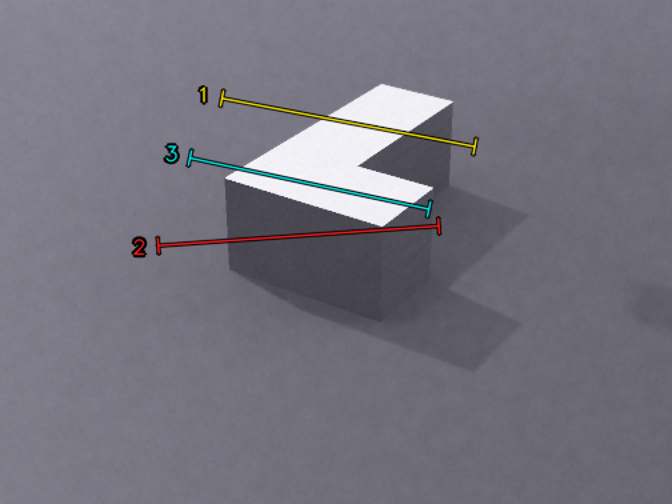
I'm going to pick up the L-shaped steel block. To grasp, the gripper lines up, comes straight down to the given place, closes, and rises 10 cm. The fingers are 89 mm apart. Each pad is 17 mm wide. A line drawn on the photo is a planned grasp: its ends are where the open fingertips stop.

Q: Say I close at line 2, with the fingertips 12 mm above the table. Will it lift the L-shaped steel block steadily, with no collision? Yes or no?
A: Yes
